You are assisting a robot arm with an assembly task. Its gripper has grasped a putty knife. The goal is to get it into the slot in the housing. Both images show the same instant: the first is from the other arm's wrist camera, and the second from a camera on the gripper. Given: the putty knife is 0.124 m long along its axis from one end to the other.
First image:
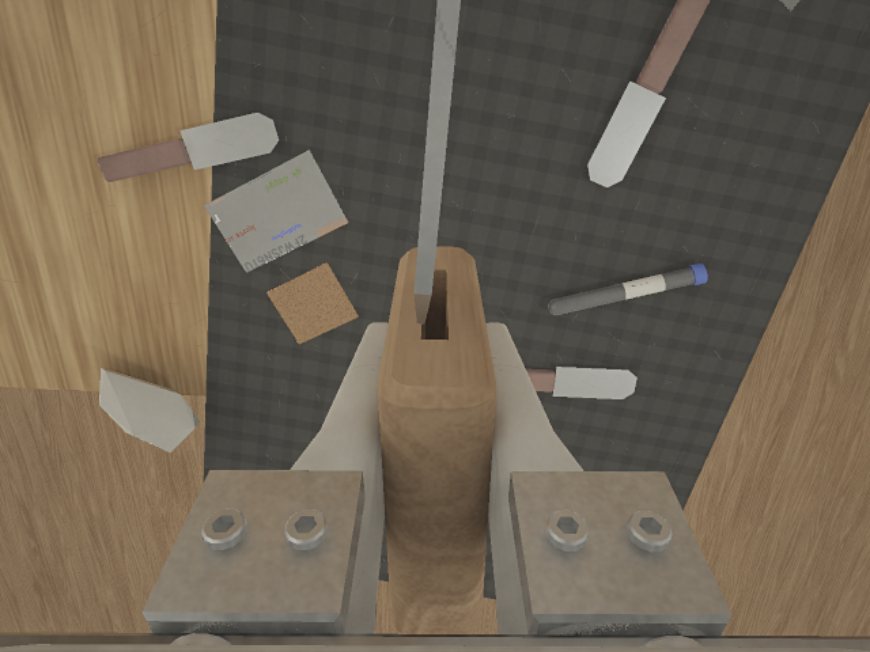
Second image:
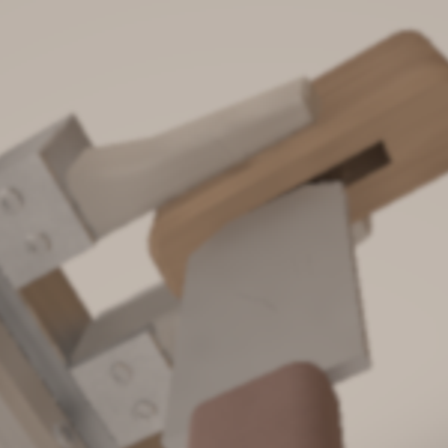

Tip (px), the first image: [423, 302]
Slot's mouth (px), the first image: [435, 299]
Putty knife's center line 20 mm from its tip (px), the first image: [434, 170]
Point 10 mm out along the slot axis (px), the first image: [435, 241]
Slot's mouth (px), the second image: [308, 193]
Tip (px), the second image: [266, 207]
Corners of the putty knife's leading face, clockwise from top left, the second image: [228, 222], [302, 186], [305, 192], [231, 228]
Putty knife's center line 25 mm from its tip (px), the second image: [265, 272]
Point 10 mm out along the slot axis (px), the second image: [311, 210]
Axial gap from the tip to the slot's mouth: 0.0026 m
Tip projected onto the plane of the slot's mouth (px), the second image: [266, 203]
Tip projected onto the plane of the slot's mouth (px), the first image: [423, 317]
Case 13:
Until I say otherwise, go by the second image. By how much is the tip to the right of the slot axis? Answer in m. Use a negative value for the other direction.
-0.0066
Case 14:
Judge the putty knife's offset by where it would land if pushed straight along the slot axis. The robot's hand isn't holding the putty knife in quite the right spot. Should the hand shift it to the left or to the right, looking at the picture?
It should shift it to the right.
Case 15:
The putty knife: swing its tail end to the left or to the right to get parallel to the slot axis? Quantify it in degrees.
Right, 1°
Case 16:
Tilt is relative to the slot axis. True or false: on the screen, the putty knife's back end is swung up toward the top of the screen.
False
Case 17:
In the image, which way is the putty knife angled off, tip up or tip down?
Tip up
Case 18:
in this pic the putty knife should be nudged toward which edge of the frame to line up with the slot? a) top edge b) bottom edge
a
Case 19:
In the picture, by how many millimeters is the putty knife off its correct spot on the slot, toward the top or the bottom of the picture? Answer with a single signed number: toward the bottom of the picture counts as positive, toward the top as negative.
+1.5 mm
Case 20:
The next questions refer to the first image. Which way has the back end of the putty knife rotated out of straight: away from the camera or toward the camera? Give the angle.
Toward the camera, 4°
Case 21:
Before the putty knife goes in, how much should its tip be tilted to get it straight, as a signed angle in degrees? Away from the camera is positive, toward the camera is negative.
-4°
